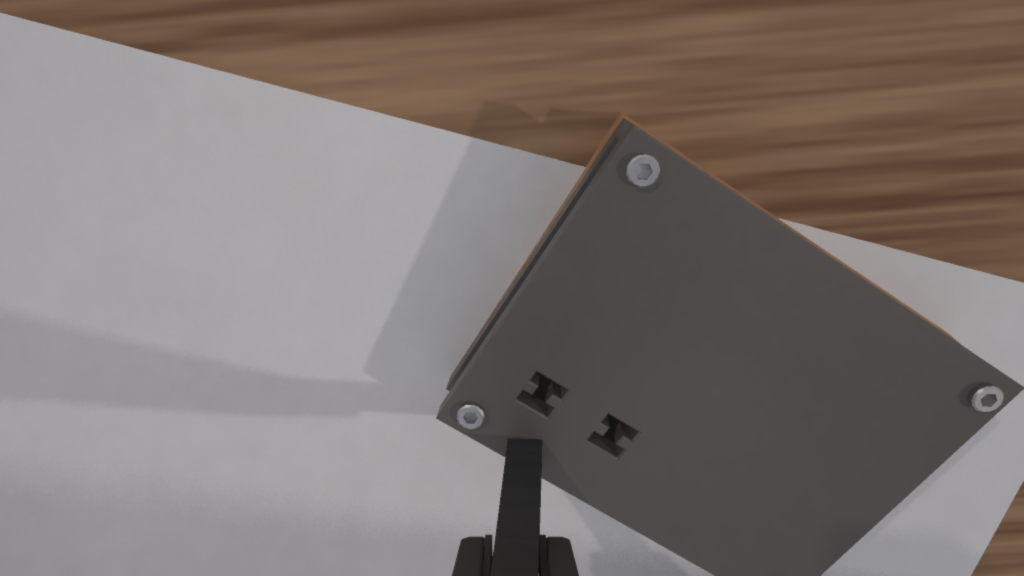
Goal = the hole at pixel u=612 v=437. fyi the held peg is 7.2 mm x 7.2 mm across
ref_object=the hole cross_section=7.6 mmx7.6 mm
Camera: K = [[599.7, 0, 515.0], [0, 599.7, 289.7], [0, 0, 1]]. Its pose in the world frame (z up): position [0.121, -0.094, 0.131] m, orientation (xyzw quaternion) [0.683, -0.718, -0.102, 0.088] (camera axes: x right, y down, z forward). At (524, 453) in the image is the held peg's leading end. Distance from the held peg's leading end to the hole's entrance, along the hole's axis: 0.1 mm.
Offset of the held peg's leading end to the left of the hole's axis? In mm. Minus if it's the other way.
18.3
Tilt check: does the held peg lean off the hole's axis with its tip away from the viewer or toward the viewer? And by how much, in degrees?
0.0 degrees
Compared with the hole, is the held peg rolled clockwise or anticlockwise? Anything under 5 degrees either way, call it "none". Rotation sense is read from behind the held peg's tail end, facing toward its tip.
Anticlockwise
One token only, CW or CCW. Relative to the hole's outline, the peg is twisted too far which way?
CCW
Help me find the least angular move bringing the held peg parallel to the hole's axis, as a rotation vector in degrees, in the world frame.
[0, 0, 0]
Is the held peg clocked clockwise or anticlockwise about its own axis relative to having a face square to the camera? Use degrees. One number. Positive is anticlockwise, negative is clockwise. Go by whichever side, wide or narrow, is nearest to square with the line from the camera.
3.6
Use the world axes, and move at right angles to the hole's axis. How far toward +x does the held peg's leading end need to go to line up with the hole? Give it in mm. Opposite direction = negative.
3.6
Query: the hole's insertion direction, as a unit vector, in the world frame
[0.07, -0.05, -1.00]
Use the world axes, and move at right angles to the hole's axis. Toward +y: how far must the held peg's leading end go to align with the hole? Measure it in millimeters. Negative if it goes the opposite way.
-18.2
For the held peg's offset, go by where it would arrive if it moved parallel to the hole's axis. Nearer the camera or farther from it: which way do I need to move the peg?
Nearer the camera.
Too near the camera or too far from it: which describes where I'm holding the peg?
Too far from it.
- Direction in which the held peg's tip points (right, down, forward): [0.06, -0.34, 0.94]
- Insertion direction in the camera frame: [0.06, -0.34, 0.94]
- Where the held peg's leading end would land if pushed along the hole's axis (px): (524, 453)
